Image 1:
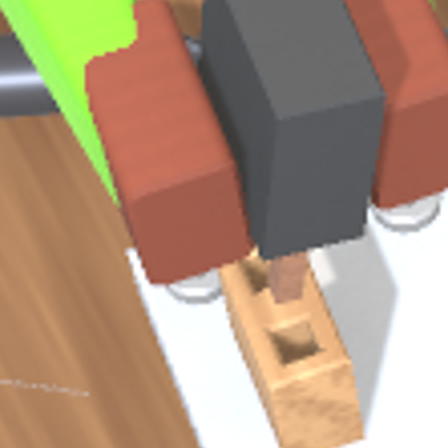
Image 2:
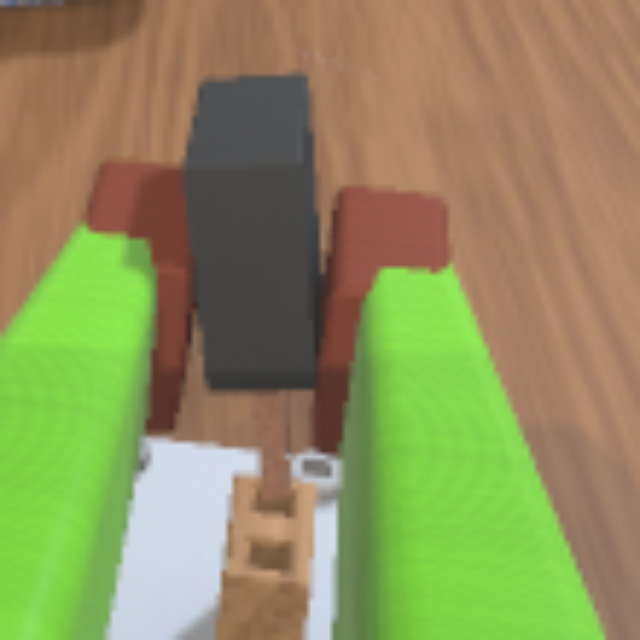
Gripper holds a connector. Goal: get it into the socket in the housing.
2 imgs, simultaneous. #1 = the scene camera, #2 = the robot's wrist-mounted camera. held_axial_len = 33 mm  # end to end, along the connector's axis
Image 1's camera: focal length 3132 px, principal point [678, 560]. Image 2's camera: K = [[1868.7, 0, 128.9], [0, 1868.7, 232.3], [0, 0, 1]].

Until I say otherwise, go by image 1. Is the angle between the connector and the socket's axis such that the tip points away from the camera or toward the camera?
Toward

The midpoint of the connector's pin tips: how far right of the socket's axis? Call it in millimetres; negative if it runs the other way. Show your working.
Tip at [269, 254], socket at [280, 303]
Gap along the axis ≈ 7.5 mm
Pushed straight in, it lands at [278, 296]
Its miss has a component of 1.0 px left
Scale that way ≈ 11.15 px/mm
Offset = 1.0 / 11.15 = 0.1 mm
Final answer: -0.1

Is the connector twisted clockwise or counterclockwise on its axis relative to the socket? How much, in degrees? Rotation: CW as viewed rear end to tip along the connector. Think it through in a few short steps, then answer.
Across its tip, its midline runs from [256, 257] to [282, 251]
Matched to the socket, that would run from [256, 257] to [282, 251]
So it's rolled about 0°
Final answer: 0°

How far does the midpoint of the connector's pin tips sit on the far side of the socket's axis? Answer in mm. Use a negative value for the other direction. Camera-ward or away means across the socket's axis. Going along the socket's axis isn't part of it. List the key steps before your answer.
Image 1: tip at [269, 254], socket at [280, 303]
Image 2: tip at [279, 463], socket at [271, 526]
Let g be the gap along the axis, d the offset away from image 1's camera, and s the offset to the right in image 1
s ≈ -0.1 mm
In image 1 it looks 4.4 mm out along the axis: 0.5 g + 0.87 d = 4.4
In image 2 it looks 5.5 mm out along the axis: 0.8 g - 0.6 d + 0.08 s = 5.5
Solving: g = 7.5 mm, d = 0.8 mm
Final answer: 0.8

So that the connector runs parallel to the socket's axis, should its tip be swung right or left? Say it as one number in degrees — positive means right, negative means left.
10

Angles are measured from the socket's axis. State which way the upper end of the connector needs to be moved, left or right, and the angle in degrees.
Left, 10 degrees
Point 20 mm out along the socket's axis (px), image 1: [256, 187]
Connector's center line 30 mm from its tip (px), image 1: [293, 46]
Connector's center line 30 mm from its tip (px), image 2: [251, 154]
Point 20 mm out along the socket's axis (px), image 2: [295, 337]
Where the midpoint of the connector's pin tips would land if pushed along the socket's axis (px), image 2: [270, 531]

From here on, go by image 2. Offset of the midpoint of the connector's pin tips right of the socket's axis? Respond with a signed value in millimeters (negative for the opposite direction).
0.0
